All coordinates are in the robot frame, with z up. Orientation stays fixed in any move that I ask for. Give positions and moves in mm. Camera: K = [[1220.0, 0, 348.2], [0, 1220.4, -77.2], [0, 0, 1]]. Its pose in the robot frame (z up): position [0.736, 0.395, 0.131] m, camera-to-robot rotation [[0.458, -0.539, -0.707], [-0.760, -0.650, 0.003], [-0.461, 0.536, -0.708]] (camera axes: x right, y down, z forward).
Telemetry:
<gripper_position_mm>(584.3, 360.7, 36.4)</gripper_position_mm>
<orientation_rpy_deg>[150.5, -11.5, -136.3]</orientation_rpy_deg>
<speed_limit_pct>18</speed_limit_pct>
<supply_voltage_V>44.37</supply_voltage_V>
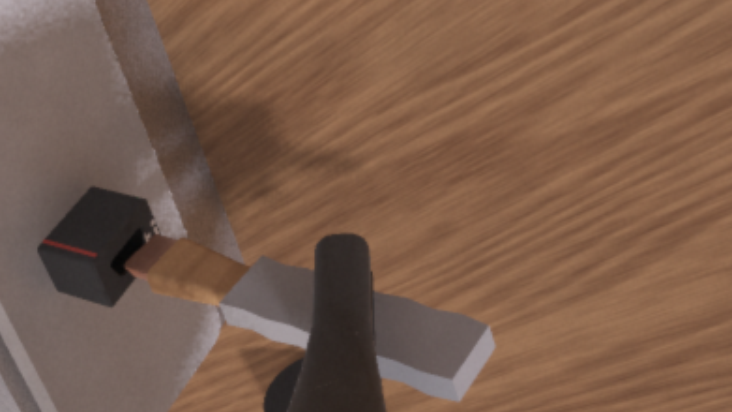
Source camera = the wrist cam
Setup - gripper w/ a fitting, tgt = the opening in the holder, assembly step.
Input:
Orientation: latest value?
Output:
[150.5, -11.5, -136.3]

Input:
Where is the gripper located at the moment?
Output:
(584.3, 360.7, 36.4)

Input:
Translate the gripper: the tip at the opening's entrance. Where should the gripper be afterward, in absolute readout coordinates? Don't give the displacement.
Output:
(582.2, 362.5, 36.3)
